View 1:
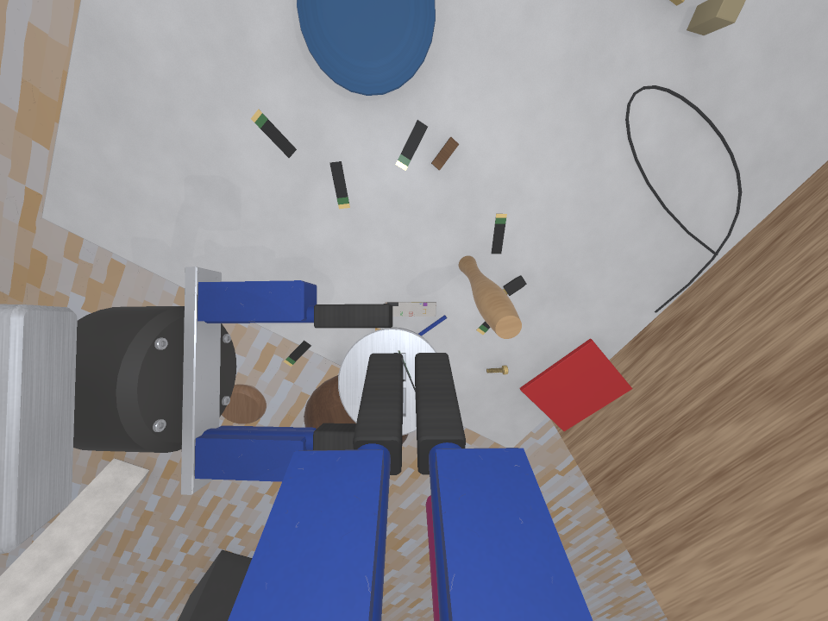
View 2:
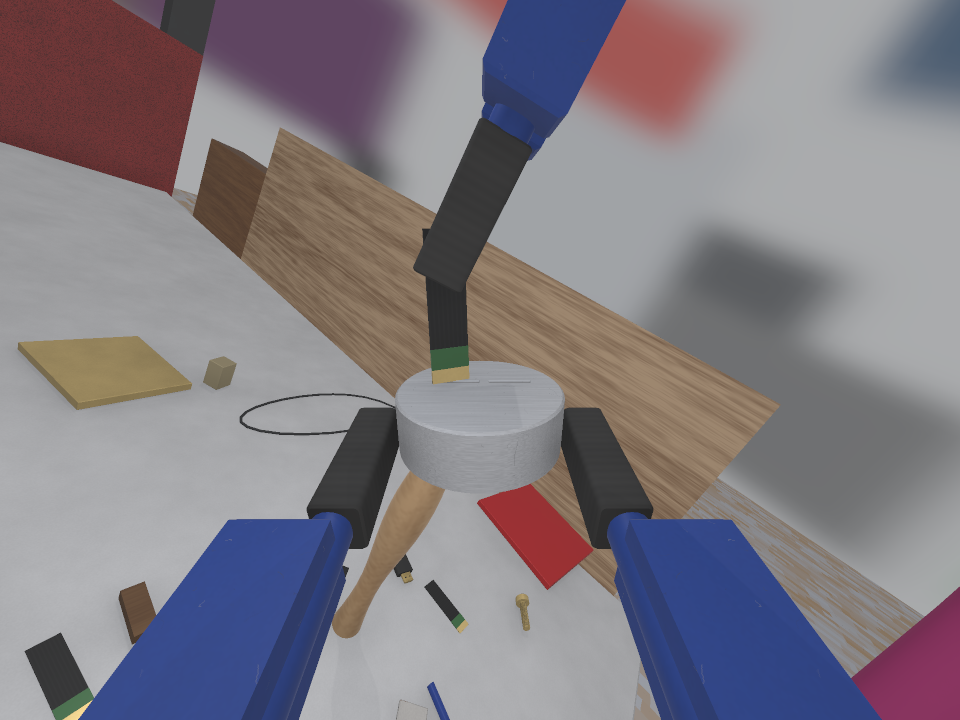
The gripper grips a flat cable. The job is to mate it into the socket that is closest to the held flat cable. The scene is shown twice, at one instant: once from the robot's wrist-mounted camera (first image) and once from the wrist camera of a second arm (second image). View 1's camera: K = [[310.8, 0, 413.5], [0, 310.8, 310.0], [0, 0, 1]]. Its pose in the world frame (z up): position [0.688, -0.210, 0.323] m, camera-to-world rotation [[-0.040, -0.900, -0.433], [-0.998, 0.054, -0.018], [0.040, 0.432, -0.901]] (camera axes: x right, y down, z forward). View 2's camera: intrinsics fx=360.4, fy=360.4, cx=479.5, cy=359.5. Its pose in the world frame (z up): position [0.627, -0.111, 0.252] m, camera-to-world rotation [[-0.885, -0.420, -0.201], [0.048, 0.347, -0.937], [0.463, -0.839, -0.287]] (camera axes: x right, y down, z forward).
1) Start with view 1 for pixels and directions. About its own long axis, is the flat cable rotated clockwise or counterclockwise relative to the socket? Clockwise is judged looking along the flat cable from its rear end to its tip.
Counterclockwise

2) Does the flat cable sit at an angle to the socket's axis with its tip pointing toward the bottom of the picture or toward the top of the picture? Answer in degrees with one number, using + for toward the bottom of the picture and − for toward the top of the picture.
1

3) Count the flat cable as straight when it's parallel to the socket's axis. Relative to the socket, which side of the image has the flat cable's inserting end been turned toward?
Left

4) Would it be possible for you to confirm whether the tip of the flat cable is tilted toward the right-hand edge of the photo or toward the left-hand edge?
It is tilted toward the left-hand edge.

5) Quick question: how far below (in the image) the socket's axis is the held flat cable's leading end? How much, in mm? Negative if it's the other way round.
-2.1

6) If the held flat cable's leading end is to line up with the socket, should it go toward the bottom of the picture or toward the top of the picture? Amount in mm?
Down, 2.1 mm

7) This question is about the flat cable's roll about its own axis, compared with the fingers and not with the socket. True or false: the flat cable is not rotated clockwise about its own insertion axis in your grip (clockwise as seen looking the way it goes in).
True
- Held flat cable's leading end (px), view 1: (403, 362)
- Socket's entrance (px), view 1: (403, 367)
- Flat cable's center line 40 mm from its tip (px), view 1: (409, 376)
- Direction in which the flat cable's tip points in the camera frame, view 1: [-0.08, 0.06, 1.00]
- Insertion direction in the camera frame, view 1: [-0.02, 0.03, 1.00]
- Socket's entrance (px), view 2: (458, 381)
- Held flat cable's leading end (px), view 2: (451, 381)
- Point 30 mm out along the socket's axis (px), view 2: (455, 276)
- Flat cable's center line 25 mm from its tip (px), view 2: (446, 293)
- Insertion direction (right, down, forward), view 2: [0.00, 0.94, 0.35]
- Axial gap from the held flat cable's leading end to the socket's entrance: 0.2 mm
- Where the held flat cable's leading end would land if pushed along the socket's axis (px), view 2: (451, 381)
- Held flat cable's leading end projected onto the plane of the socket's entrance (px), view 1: (403, 362)

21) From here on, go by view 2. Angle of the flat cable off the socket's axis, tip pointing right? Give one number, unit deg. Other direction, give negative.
1

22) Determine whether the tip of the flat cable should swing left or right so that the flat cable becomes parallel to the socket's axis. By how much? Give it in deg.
Left, 1 degree
